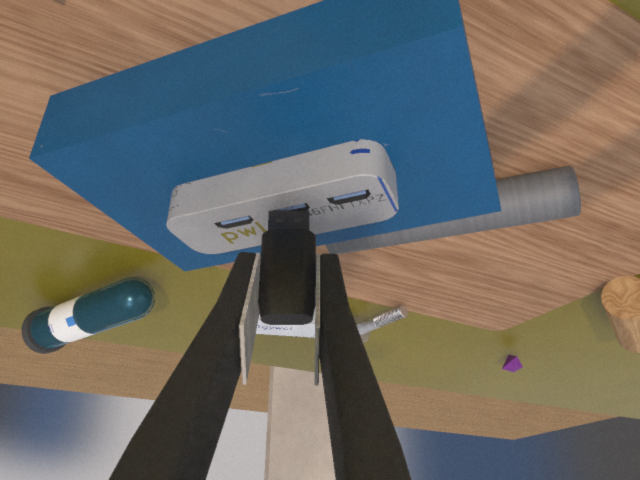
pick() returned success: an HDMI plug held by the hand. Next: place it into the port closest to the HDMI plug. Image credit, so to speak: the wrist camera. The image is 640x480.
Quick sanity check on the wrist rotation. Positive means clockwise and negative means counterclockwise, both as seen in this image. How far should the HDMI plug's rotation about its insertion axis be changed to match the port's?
-22.8°
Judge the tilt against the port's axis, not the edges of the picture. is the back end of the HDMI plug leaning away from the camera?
no
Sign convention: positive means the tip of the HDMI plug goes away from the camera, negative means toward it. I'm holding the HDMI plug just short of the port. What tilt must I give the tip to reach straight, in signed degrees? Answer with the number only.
-1.8
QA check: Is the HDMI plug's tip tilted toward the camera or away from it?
The tip is tilted 1.8° away from the camera.
